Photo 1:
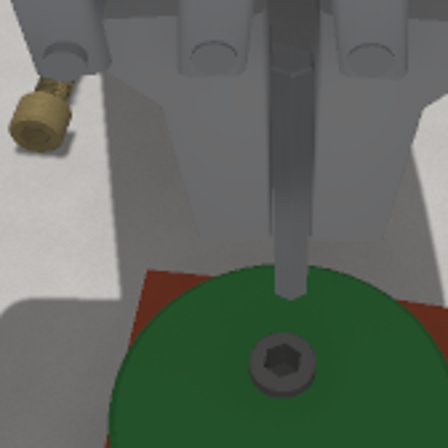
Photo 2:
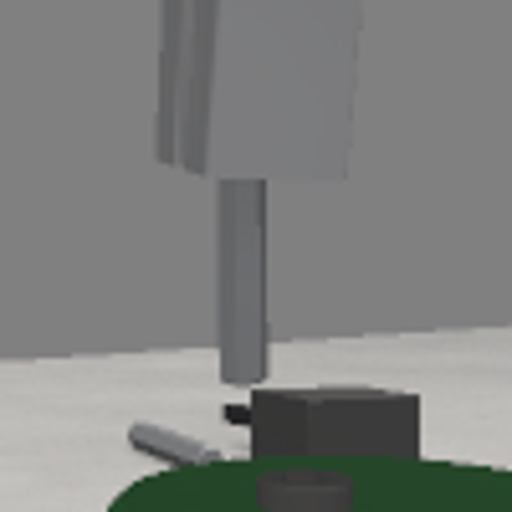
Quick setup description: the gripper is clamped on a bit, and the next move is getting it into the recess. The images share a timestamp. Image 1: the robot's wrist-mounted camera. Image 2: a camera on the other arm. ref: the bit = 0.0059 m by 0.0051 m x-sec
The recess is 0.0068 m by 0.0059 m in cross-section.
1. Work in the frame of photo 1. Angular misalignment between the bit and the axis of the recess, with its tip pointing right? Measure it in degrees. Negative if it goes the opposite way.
0

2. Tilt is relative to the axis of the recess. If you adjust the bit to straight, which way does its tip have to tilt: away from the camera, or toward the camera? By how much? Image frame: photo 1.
Away from the camera, 2 degrees

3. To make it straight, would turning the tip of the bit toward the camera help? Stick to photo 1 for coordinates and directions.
No

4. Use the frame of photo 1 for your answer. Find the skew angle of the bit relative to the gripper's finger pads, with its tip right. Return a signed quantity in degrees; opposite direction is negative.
0

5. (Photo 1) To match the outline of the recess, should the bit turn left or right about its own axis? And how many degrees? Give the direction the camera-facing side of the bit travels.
7° left

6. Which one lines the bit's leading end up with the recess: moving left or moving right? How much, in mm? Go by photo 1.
1 mm left

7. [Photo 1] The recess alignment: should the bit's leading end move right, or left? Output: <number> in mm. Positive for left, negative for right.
+1

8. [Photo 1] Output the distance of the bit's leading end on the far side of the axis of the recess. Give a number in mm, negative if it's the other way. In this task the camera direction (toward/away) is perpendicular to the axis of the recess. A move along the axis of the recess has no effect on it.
+8
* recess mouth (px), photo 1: x=282, y=360
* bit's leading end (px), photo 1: x=290, y=286
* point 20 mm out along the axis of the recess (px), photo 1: x=283, y=297
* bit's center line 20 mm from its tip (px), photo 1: x=291, y=208
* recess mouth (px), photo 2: x=305, y=478
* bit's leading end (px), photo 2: x=243, y=382
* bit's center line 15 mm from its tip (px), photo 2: x=242, y=255
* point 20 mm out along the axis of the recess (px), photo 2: x=309, y=310
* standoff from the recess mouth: 11 mm
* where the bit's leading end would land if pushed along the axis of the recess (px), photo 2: x=241, y=478
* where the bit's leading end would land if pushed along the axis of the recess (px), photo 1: x=289, y=322
